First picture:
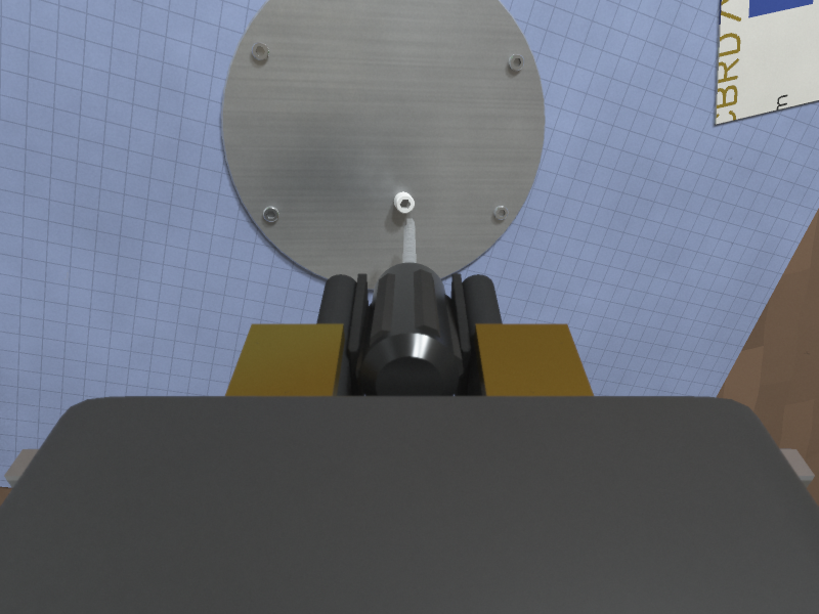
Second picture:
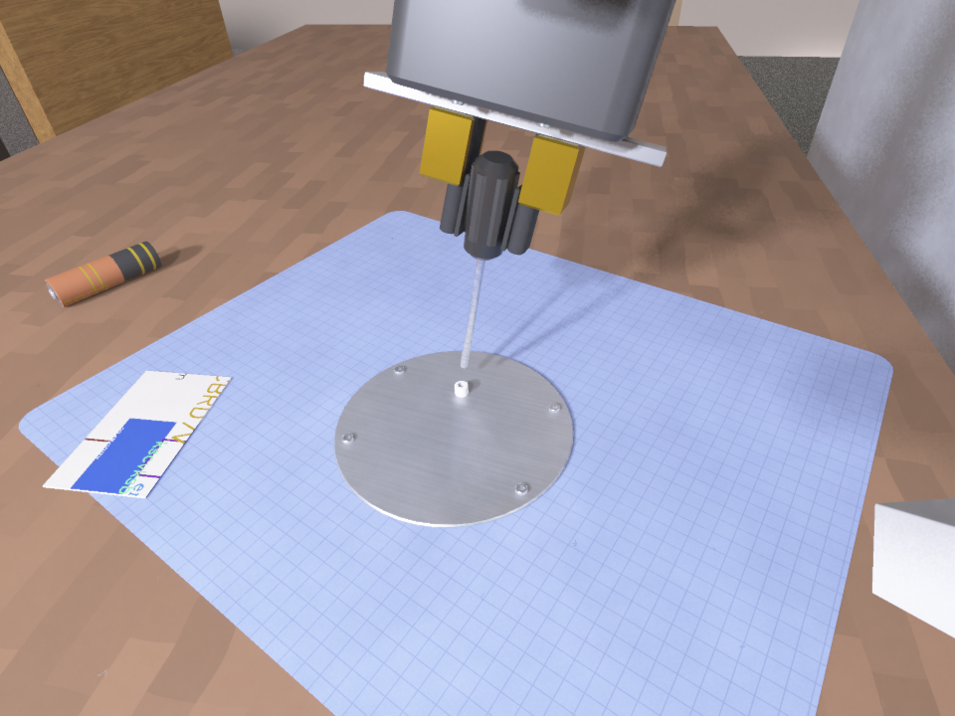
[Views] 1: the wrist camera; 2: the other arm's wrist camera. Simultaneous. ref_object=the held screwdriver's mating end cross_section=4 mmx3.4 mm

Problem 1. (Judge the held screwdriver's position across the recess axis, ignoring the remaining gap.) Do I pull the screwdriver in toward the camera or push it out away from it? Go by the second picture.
Pull it in toward the camera, 4.4 mm.

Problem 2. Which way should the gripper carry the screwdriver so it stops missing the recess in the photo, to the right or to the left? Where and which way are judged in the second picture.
It should carry it to the left.

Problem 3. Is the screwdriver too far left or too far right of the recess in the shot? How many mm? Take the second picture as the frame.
Right, 1.9 mm

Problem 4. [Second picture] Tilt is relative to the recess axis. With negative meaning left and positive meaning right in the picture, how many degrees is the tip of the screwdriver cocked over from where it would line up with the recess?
-9°

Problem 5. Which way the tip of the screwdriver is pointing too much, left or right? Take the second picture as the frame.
It points too much to the left.

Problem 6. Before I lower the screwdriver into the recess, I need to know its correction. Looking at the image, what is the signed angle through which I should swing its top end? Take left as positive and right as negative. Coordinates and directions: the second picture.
9°

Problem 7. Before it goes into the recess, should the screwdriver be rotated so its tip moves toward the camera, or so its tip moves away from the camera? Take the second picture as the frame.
It should be rotated so its tip moves toward the camera.
